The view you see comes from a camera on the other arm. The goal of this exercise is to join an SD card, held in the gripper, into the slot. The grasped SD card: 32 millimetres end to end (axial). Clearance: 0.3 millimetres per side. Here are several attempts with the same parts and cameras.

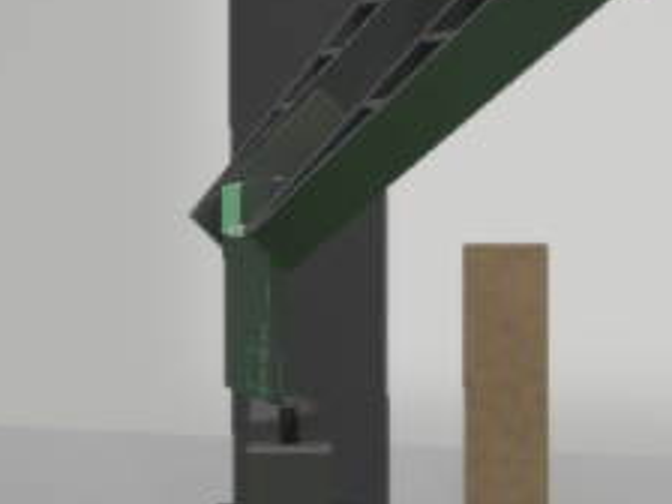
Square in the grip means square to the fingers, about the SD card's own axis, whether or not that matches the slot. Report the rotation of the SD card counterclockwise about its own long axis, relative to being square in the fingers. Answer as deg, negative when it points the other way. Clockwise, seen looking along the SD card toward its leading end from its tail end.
0
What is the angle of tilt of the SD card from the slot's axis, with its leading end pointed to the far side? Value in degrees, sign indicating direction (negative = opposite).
-6
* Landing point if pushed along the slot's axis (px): (252, 421)

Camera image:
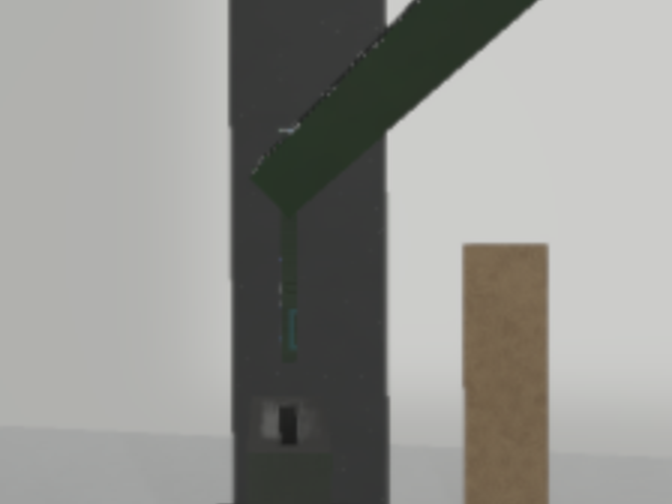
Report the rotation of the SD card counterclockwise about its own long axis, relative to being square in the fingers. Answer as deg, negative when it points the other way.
0
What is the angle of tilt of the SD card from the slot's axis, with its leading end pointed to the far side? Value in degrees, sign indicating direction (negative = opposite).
0
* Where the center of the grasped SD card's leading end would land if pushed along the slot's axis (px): (288, 421)

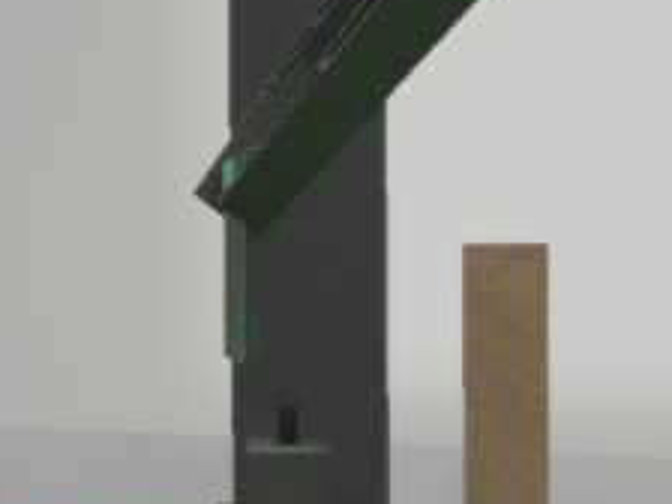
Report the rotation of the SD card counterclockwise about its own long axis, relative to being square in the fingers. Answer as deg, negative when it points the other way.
0
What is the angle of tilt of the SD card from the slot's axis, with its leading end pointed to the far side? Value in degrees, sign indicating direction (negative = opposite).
-8
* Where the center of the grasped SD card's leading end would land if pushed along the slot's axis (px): (240, 409)

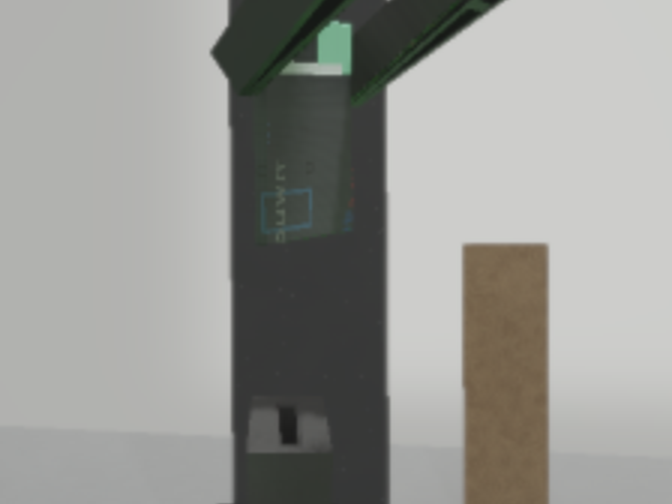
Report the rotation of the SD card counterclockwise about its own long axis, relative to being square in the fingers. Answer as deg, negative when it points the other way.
0
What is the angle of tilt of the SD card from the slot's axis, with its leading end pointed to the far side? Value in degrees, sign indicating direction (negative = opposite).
0
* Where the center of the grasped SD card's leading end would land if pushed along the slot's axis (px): (306, 418)

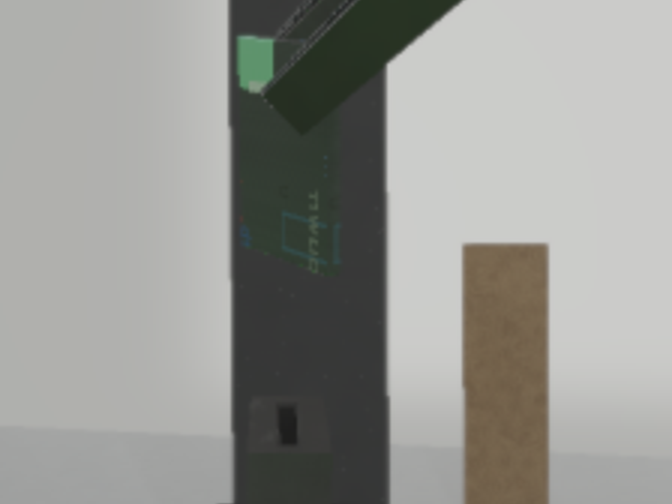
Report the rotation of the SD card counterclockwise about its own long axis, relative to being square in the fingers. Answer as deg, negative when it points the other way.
24
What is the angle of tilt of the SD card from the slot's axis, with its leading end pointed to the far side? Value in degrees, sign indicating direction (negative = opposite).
7
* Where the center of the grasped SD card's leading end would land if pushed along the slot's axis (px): (288, 421)

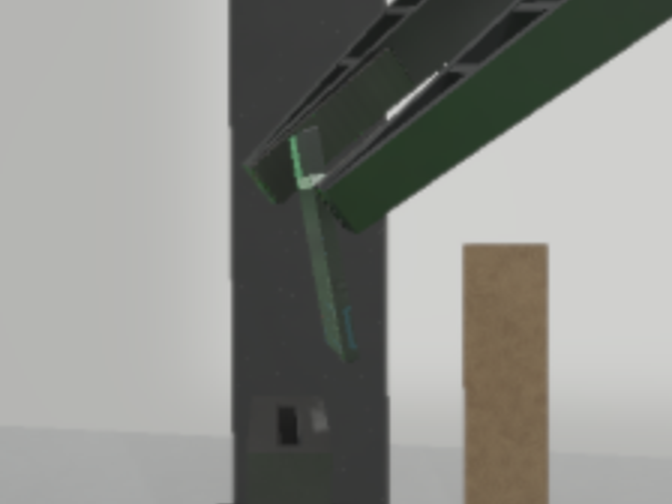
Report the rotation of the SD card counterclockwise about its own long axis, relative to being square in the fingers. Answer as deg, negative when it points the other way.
-16
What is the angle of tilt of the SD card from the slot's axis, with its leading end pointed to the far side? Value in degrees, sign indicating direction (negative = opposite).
-3
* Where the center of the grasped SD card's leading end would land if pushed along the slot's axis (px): (341, 429)

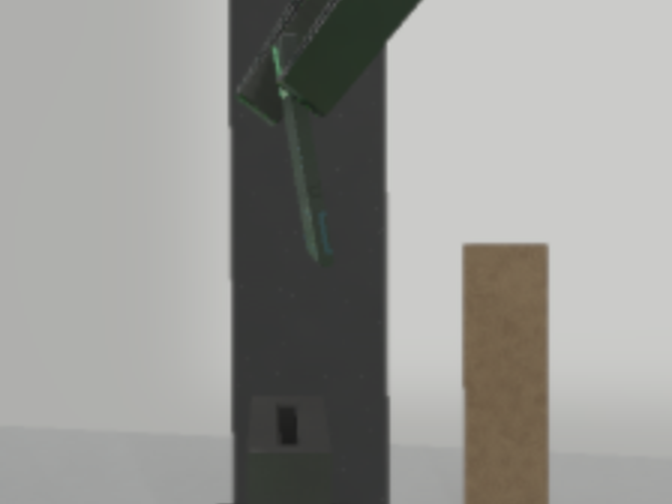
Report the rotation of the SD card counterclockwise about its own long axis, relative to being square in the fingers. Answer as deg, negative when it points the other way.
-11
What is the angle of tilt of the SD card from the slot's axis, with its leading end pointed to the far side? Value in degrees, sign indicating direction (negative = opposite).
0
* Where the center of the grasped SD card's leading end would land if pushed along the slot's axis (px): (319, 422)

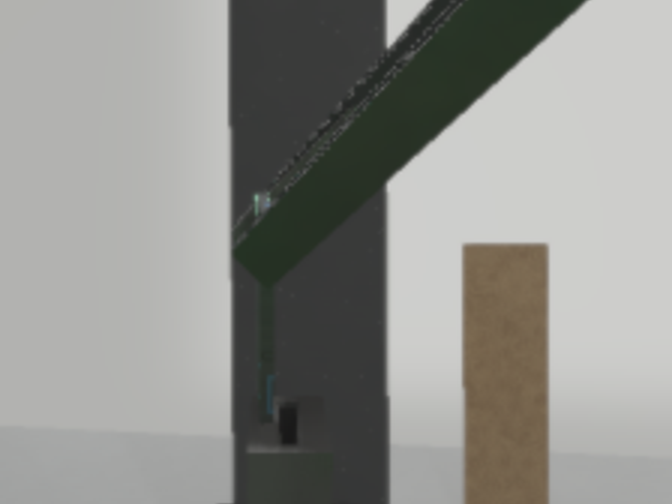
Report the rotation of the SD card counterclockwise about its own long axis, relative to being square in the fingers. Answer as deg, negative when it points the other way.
0
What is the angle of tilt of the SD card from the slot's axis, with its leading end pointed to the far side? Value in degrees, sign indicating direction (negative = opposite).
2
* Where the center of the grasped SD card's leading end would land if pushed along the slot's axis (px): (264, 405)
